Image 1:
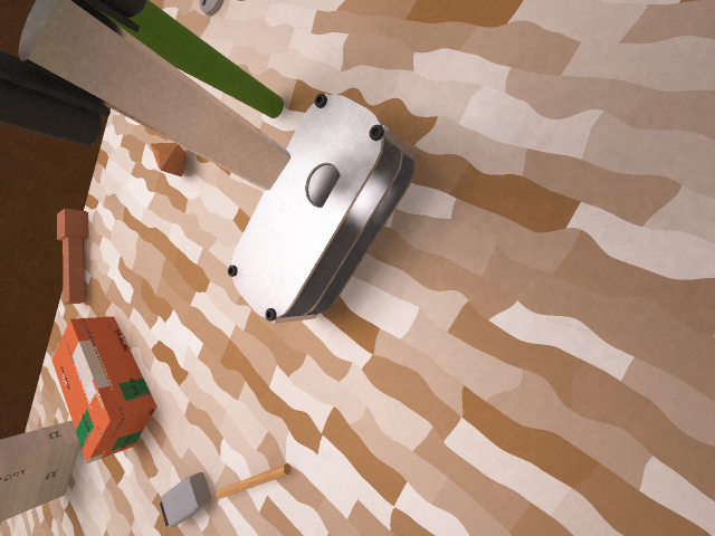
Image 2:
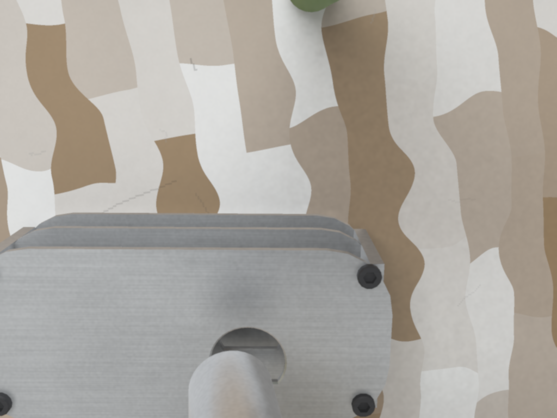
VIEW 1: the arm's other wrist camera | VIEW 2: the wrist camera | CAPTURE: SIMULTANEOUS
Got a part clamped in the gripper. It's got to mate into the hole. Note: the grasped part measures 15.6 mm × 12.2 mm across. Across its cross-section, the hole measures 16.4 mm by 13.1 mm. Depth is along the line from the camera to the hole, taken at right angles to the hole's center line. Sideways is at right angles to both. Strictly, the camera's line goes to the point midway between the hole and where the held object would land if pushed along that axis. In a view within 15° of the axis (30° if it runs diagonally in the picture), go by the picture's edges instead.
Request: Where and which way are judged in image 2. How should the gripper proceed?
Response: Tilt the part's back end 7° left and 3° away from the camera, pivoting on its tip. Shift the part 0.29 cm right and 0.49 cm away from the camera. Then guide it straight in.
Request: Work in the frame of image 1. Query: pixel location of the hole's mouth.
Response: (322, 185)
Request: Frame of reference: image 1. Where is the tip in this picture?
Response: (273, 168)
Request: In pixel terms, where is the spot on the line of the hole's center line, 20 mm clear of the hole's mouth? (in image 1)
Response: (285, 169)
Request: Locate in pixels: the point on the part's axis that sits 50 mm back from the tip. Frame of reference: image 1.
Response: (109, 65)
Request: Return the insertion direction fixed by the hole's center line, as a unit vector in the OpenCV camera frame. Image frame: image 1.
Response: [0.52, 0.05, 0.85]
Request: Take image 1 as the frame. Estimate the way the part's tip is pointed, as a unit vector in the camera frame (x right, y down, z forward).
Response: [0.47, 0.18, 0.86]
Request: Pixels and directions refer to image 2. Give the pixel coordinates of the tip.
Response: (230, 389)
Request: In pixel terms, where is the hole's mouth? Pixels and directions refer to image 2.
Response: (247, 362)
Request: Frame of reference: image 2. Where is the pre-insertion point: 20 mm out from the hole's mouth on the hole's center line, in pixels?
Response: (243, 414)
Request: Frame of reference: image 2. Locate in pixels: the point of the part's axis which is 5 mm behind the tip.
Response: (232, 403)
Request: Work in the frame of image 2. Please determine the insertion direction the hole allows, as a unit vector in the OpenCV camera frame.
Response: [-0.01, -0.24, 0.97]
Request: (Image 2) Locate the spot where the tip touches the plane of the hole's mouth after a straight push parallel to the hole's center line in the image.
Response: (236, 340)
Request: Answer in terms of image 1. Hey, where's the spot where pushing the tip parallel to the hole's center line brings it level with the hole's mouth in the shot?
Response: (311, 184)
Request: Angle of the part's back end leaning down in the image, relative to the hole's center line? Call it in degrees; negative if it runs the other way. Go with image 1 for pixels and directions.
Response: -8
